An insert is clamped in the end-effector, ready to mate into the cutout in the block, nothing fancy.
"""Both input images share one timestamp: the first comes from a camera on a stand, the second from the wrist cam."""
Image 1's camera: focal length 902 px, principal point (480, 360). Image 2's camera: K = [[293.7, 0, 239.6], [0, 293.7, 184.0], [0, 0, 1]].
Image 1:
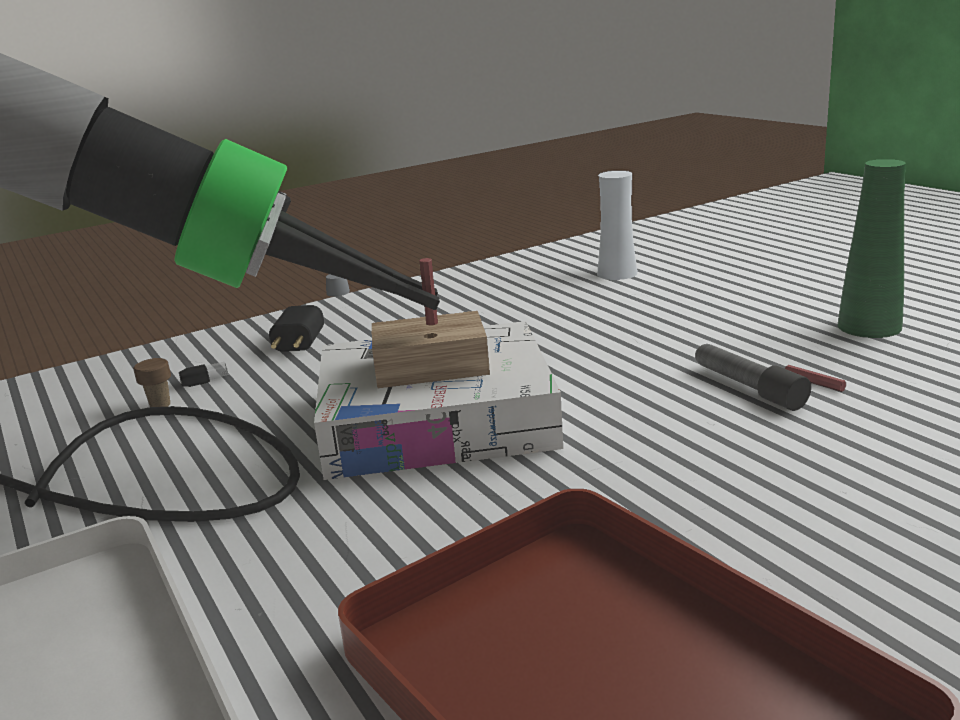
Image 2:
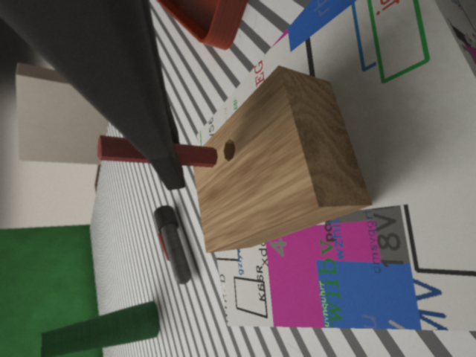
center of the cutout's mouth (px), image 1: (430, 335)
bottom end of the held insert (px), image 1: (432, 323)
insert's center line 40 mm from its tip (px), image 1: (425, 264)
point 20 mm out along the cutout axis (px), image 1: (427, 306)
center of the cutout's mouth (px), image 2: (229, 150)
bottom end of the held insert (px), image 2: (213, 157)
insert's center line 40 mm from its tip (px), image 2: (108, 148)
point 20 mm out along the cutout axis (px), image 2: (185, 145)
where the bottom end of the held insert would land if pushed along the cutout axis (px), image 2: (228, 158)
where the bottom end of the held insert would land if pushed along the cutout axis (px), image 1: (433, 333)
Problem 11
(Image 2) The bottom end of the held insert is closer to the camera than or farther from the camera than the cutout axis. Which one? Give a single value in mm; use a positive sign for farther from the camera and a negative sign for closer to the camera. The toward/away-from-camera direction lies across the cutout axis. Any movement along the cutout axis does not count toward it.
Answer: 0.2
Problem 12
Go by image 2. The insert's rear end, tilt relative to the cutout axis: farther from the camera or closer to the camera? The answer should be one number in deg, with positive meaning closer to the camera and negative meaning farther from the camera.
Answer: 0
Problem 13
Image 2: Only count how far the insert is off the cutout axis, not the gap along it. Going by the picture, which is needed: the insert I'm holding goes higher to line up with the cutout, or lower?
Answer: higher
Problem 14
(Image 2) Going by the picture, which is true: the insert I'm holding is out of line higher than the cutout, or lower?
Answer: lower
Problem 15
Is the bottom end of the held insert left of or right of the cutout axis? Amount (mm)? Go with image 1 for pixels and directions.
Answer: right, 1.8 mm
